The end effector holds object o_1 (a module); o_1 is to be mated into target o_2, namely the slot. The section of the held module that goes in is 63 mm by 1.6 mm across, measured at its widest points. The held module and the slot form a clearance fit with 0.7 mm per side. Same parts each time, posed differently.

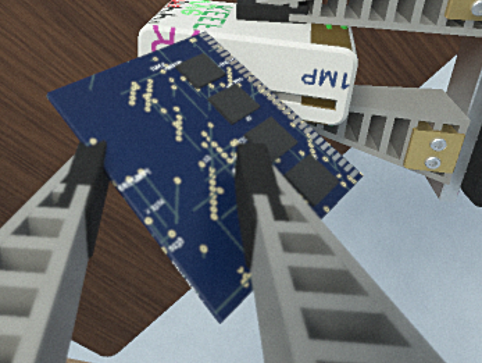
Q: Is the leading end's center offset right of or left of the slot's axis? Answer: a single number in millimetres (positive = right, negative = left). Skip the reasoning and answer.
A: +12.1
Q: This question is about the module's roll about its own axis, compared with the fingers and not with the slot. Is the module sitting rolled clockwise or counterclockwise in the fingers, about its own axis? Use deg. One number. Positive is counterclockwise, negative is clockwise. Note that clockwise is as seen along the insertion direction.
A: -24
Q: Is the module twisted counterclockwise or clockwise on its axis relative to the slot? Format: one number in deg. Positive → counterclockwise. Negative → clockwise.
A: -24
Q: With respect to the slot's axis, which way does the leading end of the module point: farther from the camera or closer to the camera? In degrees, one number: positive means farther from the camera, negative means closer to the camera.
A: -5
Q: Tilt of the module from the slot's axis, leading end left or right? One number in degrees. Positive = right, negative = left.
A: +27

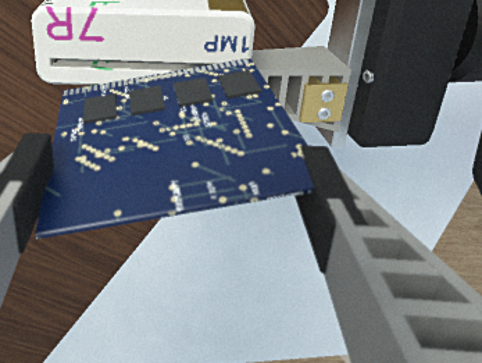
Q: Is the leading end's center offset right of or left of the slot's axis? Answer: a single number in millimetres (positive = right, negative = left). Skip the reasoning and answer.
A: +5.1
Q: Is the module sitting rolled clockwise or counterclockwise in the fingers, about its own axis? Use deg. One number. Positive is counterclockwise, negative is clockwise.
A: +9
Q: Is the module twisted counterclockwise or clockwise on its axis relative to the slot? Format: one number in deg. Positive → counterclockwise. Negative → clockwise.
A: +9
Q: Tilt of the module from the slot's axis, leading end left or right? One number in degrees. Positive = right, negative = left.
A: -8

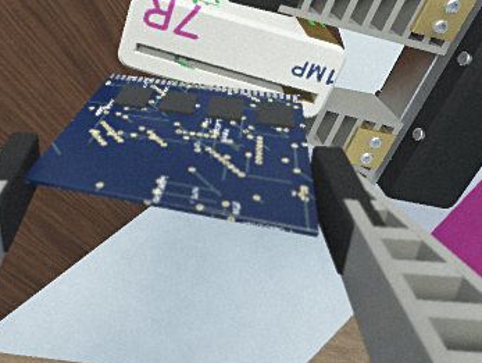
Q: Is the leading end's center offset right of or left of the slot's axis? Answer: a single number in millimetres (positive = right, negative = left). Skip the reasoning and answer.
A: -8.5
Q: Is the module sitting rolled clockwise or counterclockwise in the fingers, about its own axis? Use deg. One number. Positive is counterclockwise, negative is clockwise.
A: 0
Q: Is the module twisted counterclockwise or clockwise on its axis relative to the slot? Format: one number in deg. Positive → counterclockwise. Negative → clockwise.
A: +15
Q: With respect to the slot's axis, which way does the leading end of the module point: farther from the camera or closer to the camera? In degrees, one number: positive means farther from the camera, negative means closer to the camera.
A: +3
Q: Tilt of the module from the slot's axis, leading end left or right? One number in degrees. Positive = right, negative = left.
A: +8

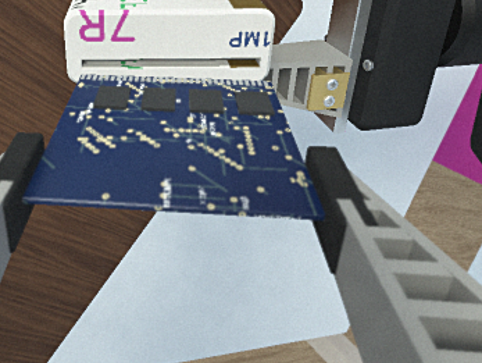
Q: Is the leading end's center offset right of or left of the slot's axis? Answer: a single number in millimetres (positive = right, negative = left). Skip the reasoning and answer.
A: 0.0
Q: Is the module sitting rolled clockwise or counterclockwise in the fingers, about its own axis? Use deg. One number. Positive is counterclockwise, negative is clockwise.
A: 0
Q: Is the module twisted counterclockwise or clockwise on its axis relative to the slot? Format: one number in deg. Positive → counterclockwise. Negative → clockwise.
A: 0
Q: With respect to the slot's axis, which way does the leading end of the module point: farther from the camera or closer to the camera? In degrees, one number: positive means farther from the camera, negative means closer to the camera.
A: +1
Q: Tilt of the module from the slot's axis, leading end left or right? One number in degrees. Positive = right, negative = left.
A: +6
